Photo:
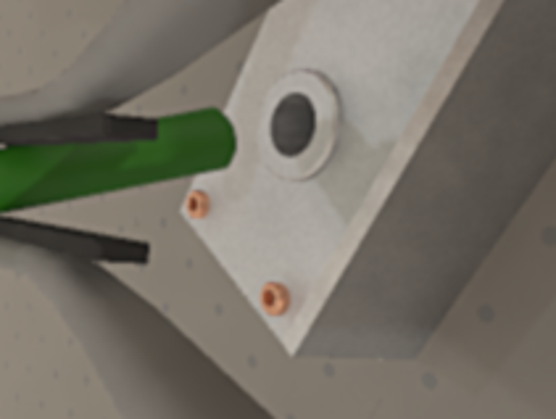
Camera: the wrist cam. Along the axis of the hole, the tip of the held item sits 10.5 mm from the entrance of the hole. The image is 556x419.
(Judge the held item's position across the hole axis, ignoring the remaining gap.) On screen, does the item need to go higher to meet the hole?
Yes

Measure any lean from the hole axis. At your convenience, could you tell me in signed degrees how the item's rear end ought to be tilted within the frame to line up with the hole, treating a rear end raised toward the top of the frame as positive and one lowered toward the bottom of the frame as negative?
+16°

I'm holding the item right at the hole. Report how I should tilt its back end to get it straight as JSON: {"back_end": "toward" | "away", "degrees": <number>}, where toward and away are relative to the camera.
{"back_end": "toward", "degrees": 6}

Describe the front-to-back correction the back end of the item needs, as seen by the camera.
Leaning toward the camera

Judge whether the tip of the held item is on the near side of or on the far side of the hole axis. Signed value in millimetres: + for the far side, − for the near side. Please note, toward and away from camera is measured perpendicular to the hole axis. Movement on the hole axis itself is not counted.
-0.4

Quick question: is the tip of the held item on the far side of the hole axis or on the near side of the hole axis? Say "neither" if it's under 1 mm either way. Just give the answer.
neither
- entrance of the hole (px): (292, 124)
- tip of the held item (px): (223, 136)
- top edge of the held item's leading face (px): (220, 112)
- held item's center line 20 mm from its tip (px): (79, 165)
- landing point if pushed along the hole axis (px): (292, 142)
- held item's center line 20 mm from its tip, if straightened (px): (85, 124)
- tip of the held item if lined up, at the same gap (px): (224, 118)
